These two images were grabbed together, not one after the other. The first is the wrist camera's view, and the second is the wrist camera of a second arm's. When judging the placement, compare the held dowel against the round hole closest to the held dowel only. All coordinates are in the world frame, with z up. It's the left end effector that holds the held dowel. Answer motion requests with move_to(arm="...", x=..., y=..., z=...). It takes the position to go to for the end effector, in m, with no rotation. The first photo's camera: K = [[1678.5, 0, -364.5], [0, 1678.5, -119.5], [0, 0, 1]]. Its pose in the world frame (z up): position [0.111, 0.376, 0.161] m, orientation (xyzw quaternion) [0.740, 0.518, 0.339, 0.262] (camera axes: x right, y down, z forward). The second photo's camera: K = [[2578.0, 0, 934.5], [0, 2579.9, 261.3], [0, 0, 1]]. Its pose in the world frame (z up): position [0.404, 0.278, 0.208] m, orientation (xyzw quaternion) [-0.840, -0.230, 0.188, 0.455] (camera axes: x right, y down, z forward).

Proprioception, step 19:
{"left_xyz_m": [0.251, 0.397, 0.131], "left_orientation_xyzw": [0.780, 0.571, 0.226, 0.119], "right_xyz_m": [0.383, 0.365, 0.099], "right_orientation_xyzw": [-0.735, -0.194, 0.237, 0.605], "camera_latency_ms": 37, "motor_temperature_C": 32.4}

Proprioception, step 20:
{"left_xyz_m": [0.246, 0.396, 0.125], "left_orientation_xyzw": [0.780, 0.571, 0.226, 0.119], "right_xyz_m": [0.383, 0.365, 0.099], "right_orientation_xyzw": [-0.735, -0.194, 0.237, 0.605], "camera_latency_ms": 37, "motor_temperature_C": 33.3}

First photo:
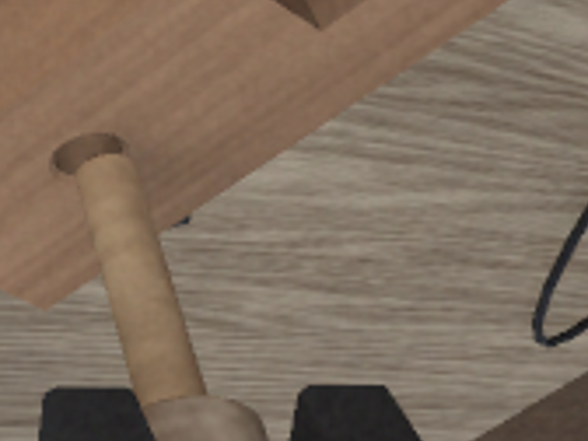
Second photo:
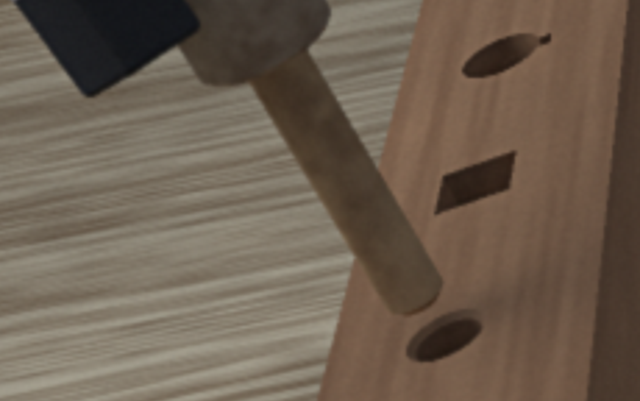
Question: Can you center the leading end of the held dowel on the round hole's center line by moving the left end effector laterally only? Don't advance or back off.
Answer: move_to(arm="left", x=0.248, y=0.395, z=0.125)
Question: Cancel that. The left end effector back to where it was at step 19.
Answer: move_to(arm="left", x=0.251, y=0.397, z=0.131)
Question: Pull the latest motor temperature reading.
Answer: 33.3 C
